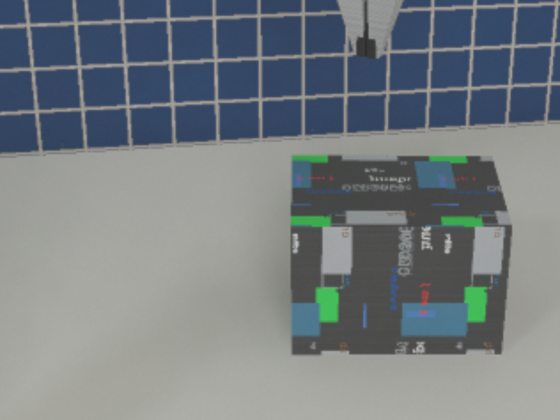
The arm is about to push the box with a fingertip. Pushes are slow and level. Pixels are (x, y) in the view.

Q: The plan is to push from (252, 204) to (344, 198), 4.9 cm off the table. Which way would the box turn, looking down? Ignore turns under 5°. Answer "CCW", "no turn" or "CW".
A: CW

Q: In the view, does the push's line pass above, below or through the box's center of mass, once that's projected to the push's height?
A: Above it

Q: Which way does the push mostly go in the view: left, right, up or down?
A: right
